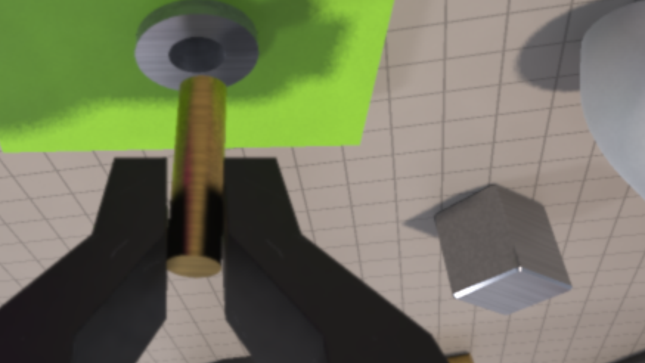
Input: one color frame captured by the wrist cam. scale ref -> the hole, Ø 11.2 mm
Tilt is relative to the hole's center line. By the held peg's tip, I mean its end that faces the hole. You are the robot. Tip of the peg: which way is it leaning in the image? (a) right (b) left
a
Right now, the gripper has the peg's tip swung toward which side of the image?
Right
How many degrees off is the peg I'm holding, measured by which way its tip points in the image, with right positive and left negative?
4°
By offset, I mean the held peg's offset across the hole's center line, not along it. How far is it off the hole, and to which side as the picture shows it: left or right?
1.0 mm to the right
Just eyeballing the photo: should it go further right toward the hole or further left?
It should go further left.
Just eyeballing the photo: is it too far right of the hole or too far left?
It's too far right.
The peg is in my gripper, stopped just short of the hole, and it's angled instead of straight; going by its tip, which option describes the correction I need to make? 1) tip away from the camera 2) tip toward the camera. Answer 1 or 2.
1
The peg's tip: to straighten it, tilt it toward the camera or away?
Away, by 3°.
